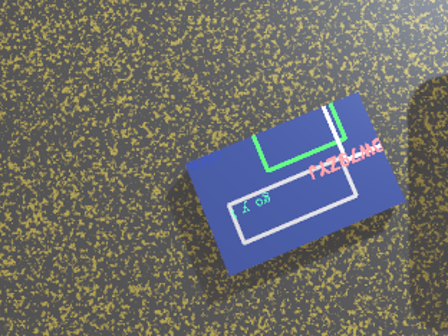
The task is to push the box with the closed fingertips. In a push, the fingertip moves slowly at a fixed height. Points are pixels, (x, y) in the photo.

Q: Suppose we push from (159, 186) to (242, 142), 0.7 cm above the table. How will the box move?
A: It slides, and turns clockwise by about 30° (seen from above).
